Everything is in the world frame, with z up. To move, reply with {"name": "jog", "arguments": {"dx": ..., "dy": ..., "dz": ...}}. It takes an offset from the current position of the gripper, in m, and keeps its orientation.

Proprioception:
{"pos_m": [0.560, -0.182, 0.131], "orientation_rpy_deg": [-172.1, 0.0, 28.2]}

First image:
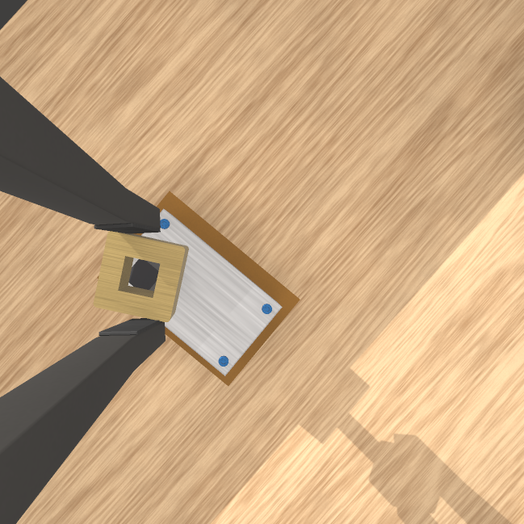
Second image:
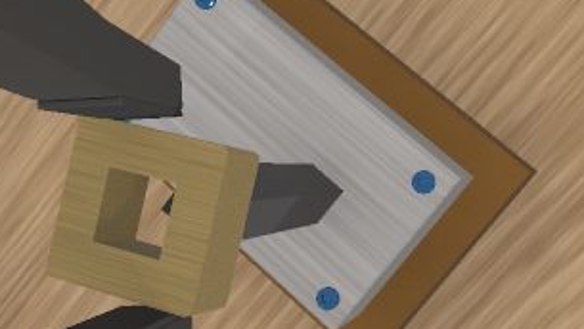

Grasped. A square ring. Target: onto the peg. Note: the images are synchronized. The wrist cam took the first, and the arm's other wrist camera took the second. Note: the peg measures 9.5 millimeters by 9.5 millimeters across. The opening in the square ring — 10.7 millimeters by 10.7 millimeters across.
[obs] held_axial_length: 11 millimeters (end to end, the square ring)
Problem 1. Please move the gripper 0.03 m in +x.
{"name": "jog", "arguments": {"dx": 0.030, "dy": 0.000, "dz": 0.000}}
